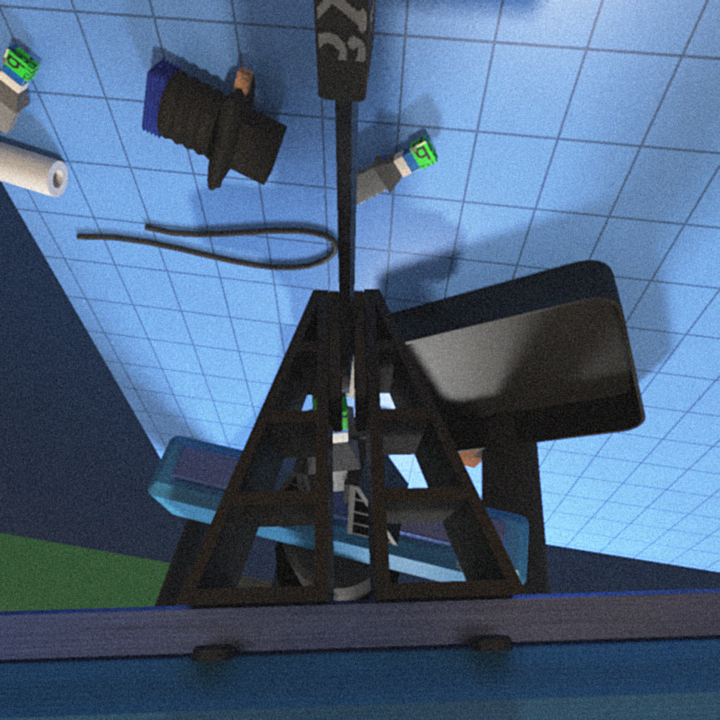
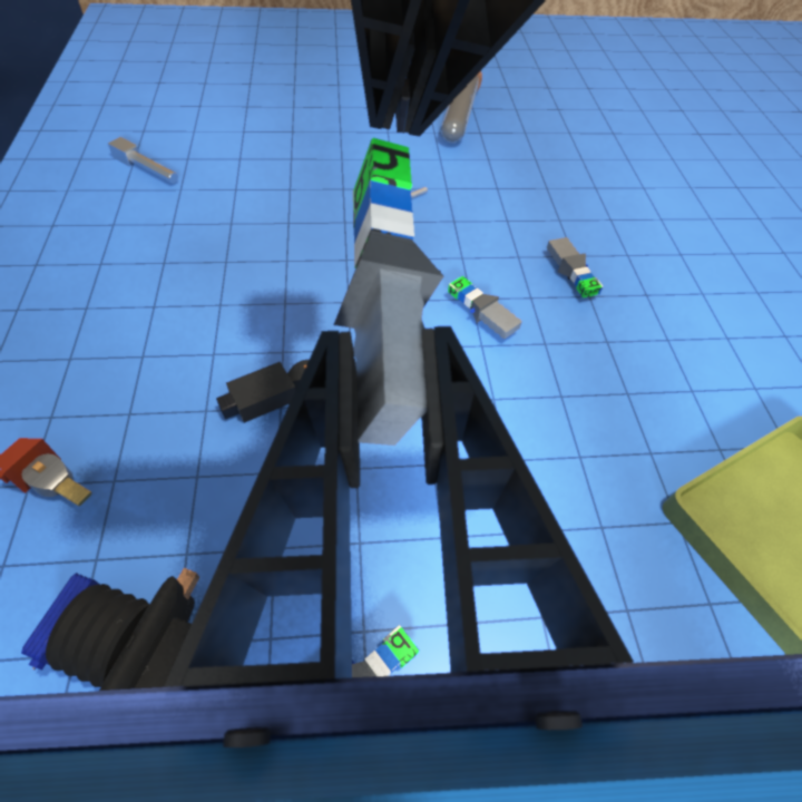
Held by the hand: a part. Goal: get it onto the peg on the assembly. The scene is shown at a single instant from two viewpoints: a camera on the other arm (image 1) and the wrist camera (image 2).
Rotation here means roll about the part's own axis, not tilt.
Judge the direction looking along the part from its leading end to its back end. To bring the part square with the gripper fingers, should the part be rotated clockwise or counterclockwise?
clockwise
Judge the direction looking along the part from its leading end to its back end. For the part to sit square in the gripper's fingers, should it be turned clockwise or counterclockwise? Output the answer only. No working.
clockwise
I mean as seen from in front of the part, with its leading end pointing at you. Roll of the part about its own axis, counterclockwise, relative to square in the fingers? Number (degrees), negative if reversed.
19.6
